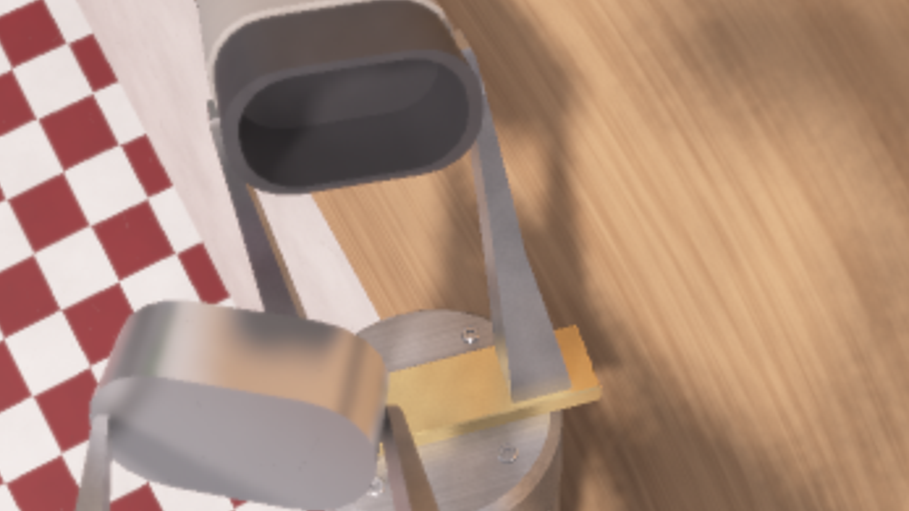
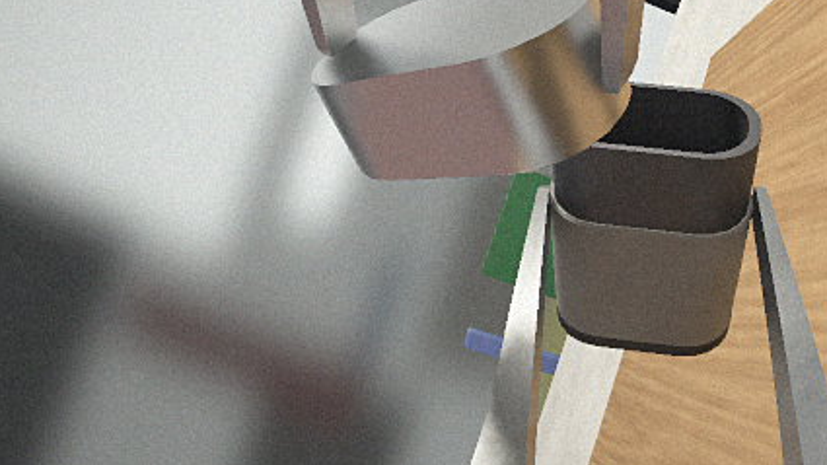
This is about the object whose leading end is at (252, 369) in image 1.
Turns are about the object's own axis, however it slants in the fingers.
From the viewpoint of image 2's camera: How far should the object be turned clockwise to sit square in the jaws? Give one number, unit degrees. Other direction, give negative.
0
